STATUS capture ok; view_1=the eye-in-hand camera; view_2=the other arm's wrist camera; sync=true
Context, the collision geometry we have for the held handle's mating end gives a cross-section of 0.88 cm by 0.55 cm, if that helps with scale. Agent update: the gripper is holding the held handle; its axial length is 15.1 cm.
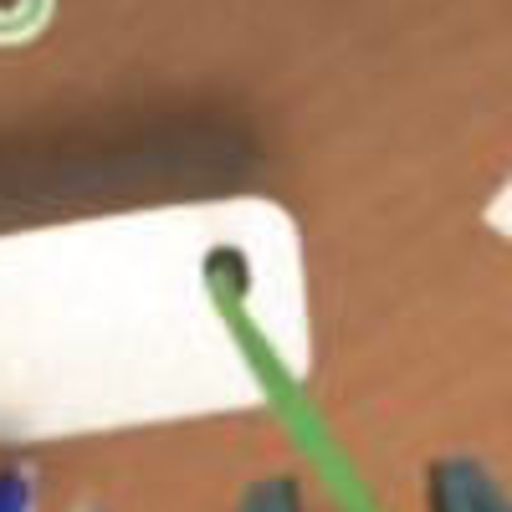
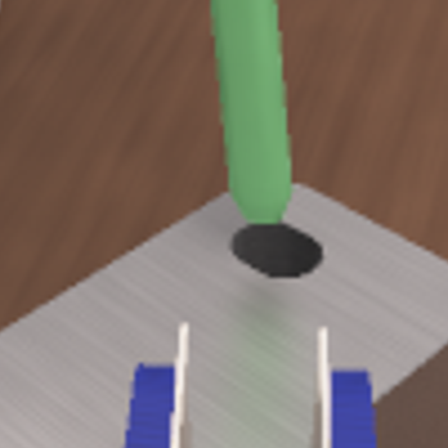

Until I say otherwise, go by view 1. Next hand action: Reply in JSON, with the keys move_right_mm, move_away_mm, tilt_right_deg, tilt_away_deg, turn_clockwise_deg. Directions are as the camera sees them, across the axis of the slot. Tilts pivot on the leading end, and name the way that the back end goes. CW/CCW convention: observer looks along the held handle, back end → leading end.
{"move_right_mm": 2.3, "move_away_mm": 0.3, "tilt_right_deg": -6, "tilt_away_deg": 11, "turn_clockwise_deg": 23}
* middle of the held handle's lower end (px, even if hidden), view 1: (217, 290)
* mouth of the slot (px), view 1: (226, 275)
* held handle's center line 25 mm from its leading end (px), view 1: (239, 324)
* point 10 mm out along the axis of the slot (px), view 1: (231, 297)
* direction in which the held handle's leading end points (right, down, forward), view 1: [-0.21, -0.41, 0.89]
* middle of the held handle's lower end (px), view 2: (263, 218)
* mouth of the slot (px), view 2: (276, 249)
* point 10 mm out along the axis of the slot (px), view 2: (275, 191)
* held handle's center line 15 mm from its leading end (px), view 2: (254, 116)
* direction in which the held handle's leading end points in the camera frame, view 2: [0.08, 0.93, 0.35]
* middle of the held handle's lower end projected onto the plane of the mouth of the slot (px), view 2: (264, 256)
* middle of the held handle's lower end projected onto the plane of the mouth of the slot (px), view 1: (215, 276)
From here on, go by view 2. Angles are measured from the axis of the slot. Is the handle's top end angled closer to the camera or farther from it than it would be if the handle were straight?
It's angled farther from the camera.
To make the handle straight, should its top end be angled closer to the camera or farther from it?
It should be angled closer to the camera.
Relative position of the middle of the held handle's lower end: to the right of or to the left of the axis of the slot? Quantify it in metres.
left, 0.0017 m
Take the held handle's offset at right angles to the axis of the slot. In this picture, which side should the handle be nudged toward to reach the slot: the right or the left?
It should be nudged toward the right.
